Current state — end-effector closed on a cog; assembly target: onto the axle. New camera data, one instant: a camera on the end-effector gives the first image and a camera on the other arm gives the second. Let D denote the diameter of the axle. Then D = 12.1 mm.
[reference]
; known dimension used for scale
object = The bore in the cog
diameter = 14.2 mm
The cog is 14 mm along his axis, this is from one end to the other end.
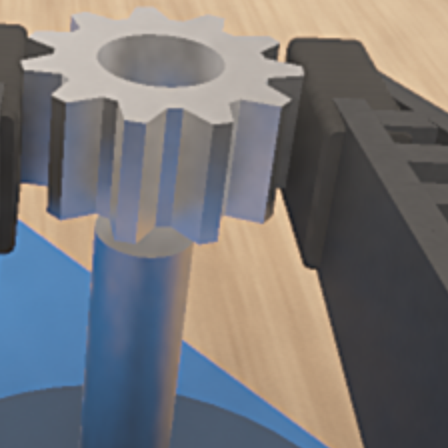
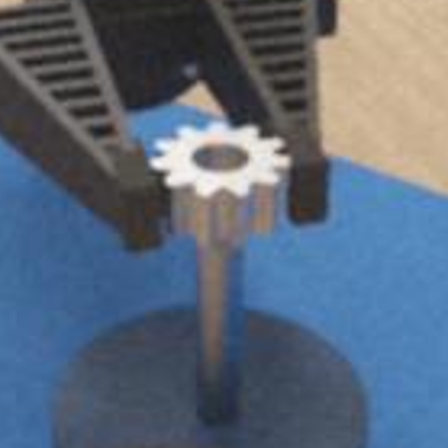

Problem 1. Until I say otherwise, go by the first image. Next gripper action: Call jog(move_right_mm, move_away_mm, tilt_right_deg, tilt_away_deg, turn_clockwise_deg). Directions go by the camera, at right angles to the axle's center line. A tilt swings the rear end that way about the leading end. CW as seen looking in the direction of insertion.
jog(0.0, 0.0, 0, 0, 0)
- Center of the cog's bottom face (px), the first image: [150, 171]
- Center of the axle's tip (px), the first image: [144, 228]
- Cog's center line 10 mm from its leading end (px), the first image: [157, 94]
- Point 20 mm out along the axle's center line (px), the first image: [158, 79]
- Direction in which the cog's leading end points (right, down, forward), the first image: [-0.03, 0.89, 0.46]
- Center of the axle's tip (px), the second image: [219, 237]
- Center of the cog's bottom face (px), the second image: [219, 209]
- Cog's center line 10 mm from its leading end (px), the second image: [220, 173]
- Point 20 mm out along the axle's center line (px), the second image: [220, 166]
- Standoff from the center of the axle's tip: 8.1 mm
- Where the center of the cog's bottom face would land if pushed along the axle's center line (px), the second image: [219, 237]
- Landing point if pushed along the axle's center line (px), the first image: [144, 228]
